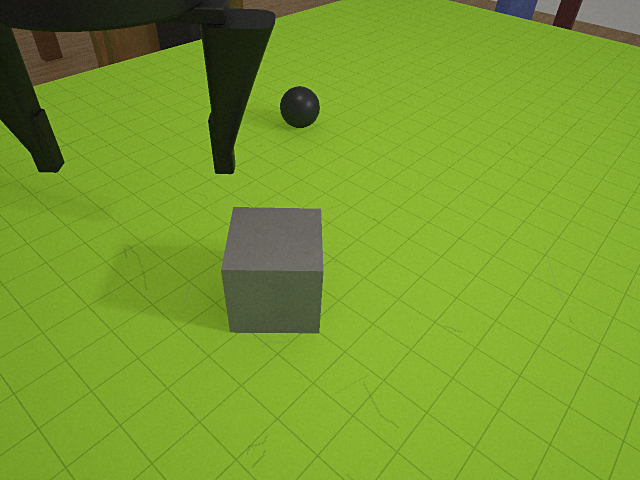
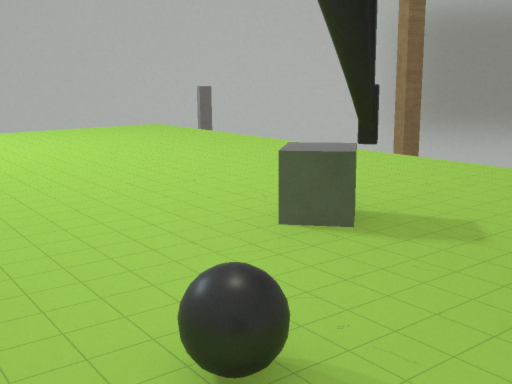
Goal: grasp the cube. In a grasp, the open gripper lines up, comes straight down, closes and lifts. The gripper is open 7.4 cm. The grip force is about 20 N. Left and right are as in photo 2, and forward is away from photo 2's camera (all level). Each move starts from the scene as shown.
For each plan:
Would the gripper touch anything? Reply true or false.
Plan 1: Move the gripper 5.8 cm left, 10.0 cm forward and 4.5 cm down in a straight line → true
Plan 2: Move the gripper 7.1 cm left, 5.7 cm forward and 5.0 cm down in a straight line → true
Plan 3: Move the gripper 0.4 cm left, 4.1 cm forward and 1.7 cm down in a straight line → true
